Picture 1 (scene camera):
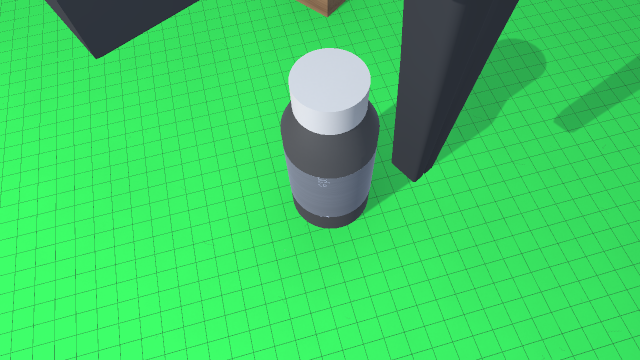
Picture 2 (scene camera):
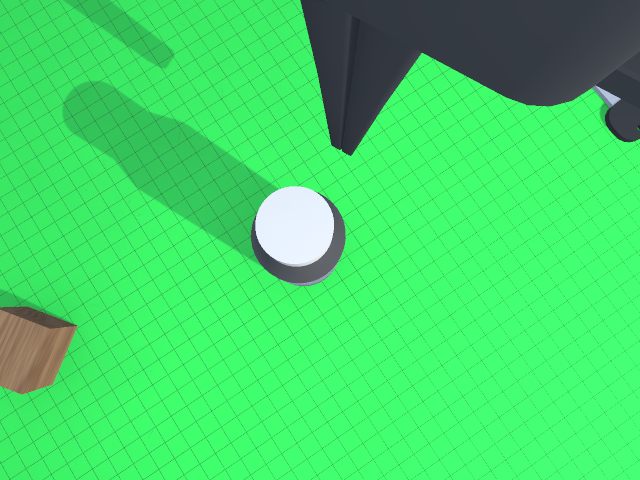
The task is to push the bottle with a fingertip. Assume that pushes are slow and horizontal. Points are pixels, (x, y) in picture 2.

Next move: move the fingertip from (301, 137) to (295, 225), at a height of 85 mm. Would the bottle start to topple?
Yes.
